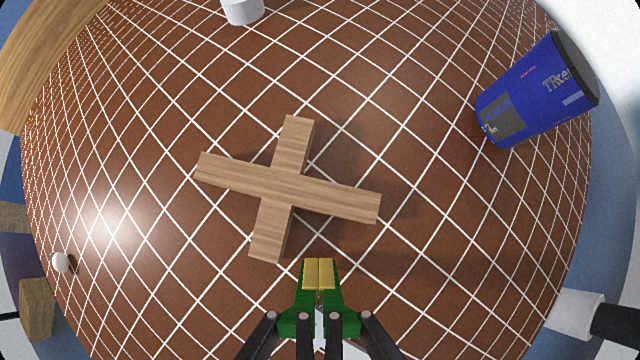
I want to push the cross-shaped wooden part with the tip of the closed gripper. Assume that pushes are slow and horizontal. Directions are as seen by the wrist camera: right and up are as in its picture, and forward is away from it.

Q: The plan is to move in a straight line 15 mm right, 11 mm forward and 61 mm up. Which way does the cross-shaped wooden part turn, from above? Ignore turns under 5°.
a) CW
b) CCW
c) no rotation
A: b

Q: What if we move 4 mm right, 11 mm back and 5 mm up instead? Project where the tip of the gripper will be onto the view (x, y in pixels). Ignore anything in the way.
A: (324, 266)
